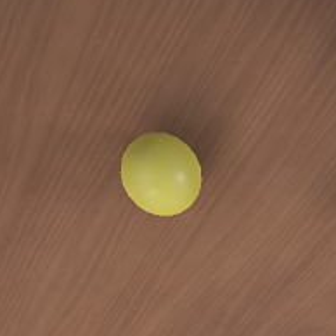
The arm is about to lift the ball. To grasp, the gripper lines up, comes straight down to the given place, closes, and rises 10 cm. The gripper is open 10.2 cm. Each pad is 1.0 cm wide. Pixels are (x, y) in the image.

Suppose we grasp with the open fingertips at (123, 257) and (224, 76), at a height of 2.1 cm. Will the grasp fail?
No.
